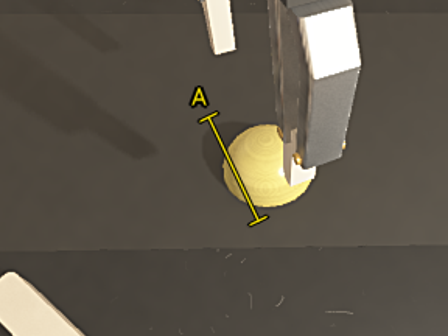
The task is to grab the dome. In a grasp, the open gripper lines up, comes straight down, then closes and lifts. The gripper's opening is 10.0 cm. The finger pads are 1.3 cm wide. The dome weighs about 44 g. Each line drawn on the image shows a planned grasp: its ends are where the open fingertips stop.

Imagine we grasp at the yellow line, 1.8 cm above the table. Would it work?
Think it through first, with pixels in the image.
Open fingertips: [208, 117] and [258, 220]
Way in: clear.
The fingers overlap it by 0.8 cm from their tips.
They meet a corner or a slope.
That's too steep for friction to hold.
Answer: No
